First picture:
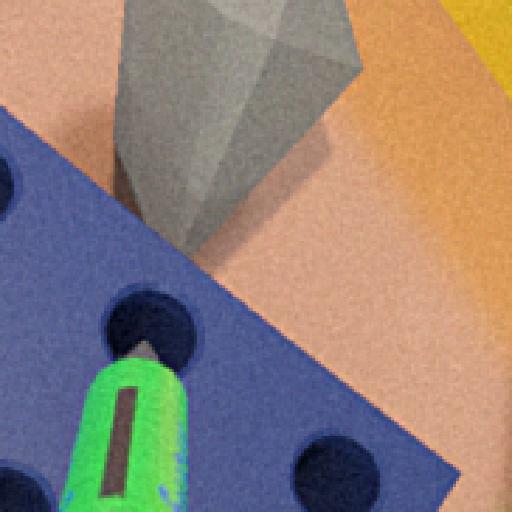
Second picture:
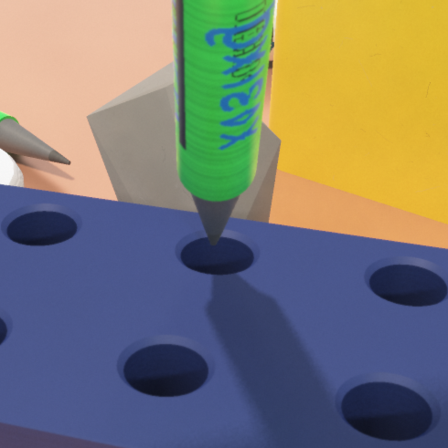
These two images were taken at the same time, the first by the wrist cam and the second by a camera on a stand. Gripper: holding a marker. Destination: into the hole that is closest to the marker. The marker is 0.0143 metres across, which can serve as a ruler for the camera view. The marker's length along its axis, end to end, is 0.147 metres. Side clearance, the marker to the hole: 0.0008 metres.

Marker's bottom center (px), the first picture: (144, 345)
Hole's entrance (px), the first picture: (153, 332)
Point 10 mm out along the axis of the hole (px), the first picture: (167, 316)
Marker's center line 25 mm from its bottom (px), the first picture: (138, 389)
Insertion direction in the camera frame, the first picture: [-0.27, 0.47, 0.84]
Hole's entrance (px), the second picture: (217, 251)
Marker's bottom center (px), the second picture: (213, 242)
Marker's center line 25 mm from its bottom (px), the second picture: (215, 186)
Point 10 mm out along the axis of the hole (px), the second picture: (219, 211)
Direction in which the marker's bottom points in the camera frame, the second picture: [0.05, 0.34, 0.94]
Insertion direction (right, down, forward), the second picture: [0.01, 0.80, 0.60]
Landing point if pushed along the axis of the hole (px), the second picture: (212, 262)
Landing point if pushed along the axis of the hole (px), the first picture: (137, 353)
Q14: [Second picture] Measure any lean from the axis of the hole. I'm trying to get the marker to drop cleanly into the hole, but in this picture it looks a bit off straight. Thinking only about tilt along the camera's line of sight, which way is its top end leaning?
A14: Toward the camera
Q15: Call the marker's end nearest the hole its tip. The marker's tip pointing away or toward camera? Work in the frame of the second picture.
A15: away
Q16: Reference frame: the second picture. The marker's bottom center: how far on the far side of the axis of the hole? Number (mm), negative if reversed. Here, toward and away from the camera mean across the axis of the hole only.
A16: -5
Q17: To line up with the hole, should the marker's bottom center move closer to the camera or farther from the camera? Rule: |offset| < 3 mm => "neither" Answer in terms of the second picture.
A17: Farther
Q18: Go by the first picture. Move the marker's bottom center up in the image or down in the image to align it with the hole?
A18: Up
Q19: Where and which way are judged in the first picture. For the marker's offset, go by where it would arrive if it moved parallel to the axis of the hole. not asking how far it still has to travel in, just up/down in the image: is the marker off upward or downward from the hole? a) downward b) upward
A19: a
